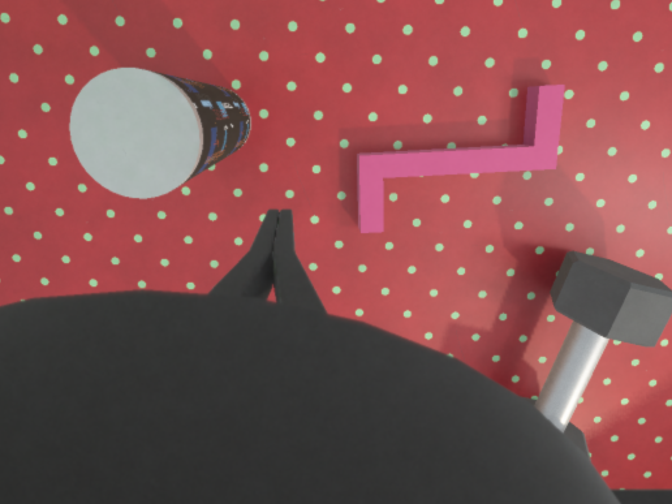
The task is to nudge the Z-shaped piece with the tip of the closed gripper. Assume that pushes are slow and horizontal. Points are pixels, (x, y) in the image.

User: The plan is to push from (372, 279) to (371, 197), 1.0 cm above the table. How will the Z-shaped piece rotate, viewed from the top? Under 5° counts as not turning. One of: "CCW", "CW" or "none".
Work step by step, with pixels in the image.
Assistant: In the image, it goes mostly up.
The center of mass is at (454, 161).
The push's line passes left of the center of mass.
Pushing up, left of the center of mass, turns it clockwise.
Answer: CW
